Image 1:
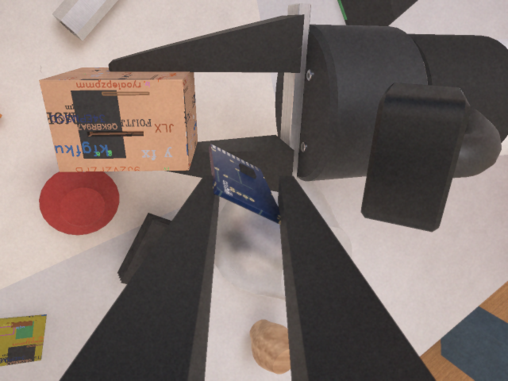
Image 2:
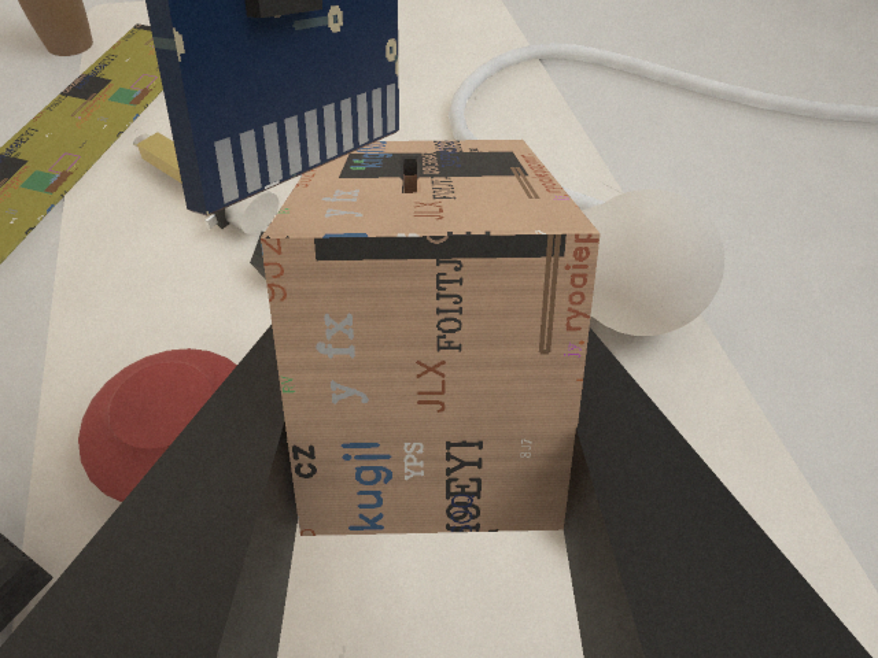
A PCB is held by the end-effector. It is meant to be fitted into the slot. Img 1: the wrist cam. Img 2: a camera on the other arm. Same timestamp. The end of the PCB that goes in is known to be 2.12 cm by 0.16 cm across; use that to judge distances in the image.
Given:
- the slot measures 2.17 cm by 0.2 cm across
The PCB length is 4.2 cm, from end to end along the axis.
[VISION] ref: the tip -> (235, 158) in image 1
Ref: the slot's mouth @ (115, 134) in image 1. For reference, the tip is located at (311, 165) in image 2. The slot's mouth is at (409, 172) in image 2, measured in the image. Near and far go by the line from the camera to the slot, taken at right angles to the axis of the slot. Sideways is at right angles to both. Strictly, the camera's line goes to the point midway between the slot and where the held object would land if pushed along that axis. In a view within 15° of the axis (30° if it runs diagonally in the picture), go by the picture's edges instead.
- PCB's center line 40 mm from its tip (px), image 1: (249, 204)
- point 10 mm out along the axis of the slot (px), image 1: (107, 141)
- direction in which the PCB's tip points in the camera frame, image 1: [-0.13, -0.39, 0.91]
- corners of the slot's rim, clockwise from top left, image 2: (403, 156), (416, 156), (417, 192), (401, 192)
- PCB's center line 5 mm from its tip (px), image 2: (305, 91)
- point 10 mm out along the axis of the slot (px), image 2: (408, 99)
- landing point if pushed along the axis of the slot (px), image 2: (324, 310)
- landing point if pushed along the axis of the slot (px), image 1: (234, 148)
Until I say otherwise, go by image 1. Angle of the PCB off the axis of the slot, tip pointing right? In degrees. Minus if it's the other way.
-4.1
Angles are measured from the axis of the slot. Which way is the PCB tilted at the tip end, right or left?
Left
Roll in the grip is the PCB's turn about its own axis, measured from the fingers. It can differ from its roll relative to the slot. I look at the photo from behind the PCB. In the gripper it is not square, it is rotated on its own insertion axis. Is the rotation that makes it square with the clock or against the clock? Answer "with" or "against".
against
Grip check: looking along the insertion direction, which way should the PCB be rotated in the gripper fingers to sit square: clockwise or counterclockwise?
Counterclockwise
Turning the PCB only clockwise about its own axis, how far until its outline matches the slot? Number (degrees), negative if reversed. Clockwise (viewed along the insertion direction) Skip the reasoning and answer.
-30.2
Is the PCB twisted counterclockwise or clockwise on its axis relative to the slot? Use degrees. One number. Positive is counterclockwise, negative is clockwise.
-30.2
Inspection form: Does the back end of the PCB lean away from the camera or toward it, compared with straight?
The back end leans 3.5° toward the camera.
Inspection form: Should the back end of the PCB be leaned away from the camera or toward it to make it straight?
The back end should be leaned 3.5° away from the camera.
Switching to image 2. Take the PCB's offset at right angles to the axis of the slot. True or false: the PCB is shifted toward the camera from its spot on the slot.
True
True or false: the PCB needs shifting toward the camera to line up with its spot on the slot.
False
